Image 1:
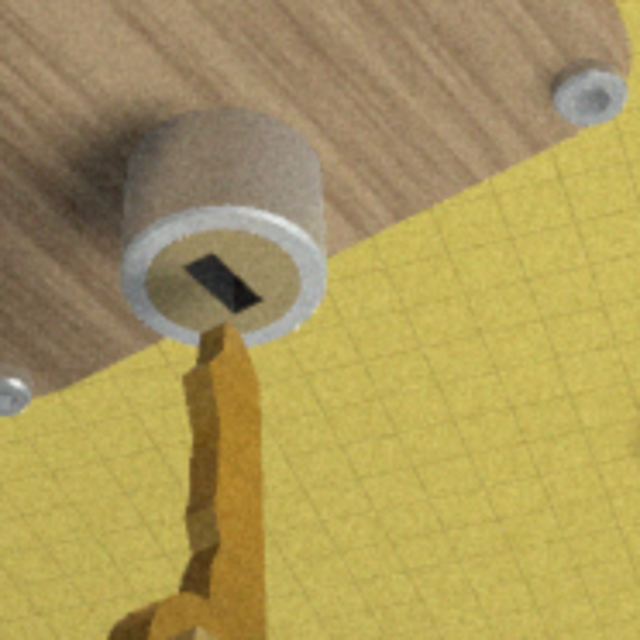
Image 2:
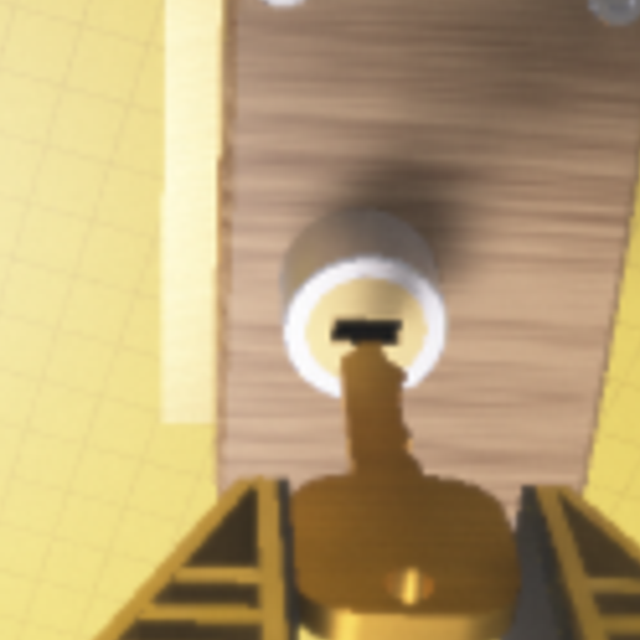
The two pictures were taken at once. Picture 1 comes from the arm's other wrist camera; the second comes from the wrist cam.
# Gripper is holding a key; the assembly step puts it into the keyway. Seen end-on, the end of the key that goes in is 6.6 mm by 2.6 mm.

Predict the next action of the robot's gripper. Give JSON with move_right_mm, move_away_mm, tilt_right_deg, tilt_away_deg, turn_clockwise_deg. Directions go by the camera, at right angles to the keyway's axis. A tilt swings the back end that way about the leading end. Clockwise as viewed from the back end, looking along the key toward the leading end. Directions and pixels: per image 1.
{"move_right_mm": 0.2, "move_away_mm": -0.1, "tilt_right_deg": 0, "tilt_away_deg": 0, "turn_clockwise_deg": 0}
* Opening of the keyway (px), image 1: (223, 283)
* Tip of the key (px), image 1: (220, 334)
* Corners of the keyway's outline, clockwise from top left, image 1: (181, 266), (211, 251), (264, 299), (234, 314)
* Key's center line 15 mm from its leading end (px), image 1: (220, 514)
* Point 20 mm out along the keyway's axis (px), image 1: (221, 516)
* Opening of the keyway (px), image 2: (366, 331)
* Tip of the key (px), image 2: (370, 354)
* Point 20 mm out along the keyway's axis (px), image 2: (382, 439)
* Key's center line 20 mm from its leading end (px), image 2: (387, 469)
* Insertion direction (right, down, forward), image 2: [0.07, -0.61, 0.79]
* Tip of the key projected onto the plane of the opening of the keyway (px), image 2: (366, 330)
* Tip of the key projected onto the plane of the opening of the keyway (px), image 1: (221, 284)
